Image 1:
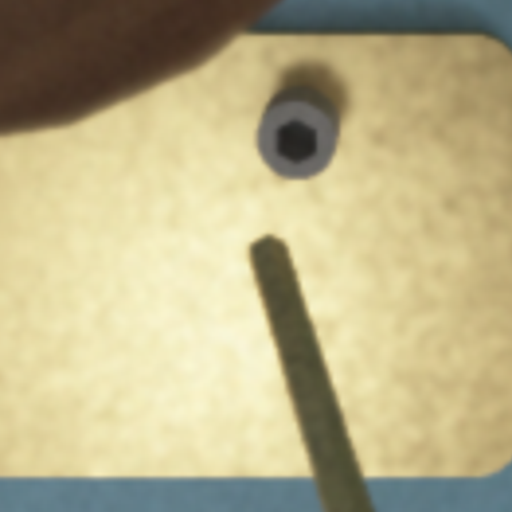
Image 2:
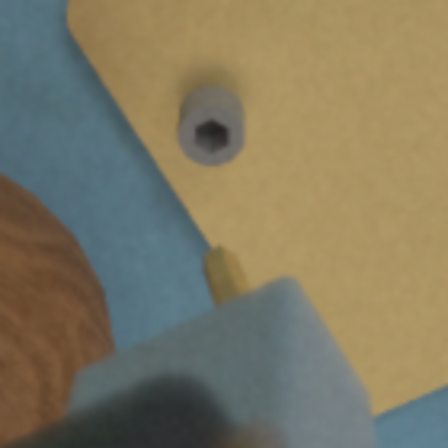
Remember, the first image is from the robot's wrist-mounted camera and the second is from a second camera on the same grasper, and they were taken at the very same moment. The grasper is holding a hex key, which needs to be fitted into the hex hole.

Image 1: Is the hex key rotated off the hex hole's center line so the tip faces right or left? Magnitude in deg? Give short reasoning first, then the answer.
Tip at (267, 250)
30 mm back along its center line: (339, 480)
If it were straight, that would be at (222, 404)
The difference has a component of 135.6 px right
At about 14.14 px/mm, that's 135.6 / 14.14 = 9.6 mm
Its back end leans asin(9.6 / 30) = 19° that way, so its tip points left
=> Left, 19 deg
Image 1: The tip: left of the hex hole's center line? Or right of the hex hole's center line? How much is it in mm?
Right, 0.2 mm
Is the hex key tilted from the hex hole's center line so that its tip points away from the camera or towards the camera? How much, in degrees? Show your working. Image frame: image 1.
Tip at (267, 250)
30 mm back along its center line: (339, 480)
If it were straight, that would be at (222, 404)
The difference has a component of 52.7 px away from the camera
At about 12.49 px/mm, that's 52.7 / 12.49 = 4.2 mm
Its back end leans asin(4.2 / 30) = 8° that way, so its tip points towards the camera
=> Towards, 8 deg
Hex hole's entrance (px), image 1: (296, 141)
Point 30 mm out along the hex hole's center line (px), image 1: (263, 252)
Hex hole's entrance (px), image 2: (211, 136)
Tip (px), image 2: (219, 262)
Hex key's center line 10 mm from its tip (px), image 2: (228, 286)
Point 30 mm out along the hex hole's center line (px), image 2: (212, 280)
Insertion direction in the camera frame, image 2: [0.01, -0.43, 0.90]
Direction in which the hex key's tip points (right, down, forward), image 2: [-0.07, -0.09, 0.99]
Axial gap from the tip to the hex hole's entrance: 27.3 mm
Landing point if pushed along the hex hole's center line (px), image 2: (217, 133)
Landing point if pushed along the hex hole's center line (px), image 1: (296, 149)
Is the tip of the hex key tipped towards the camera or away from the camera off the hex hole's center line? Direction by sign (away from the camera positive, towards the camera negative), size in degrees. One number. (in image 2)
20
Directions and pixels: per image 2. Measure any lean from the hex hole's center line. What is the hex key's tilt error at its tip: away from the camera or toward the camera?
The tip is off by 20° away from the camera.
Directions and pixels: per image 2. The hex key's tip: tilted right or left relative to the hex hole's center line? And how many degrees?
Left, 5 deg
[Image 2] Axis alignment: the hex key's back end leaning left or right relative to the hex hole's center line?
Right
